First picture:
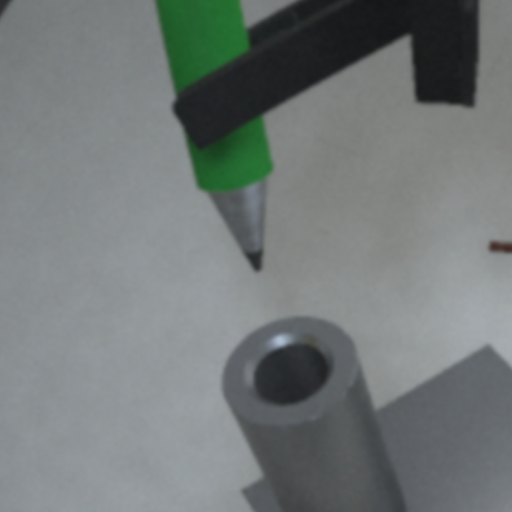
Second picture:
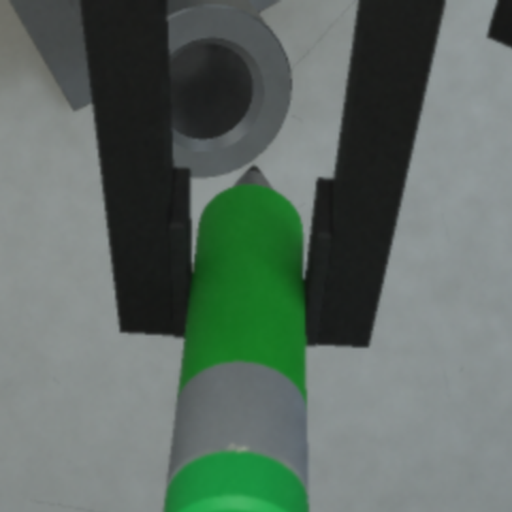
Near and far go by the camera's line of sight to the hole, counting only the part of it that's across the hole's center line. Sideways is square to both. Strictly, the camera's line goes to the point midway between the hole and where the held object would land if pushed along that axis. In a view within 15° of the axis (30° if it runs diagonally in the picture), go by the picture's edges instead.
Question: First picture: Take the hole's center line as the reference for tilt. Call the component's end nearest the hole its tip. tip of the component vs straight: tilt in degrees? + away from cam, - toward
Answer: -17°
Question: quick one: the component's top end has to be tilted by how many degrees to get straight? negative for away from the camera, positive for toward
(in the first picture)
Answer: +17°
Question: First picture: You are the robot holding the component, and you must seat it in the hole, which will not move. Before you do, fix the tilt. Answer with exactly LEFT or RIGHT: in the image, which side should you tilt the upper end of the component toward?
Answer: LEFT
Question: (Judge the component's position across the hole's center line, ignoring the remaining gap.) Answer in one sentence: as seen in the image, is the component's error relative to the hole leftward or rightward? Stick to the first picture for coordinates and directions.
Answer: Its error is rightward.
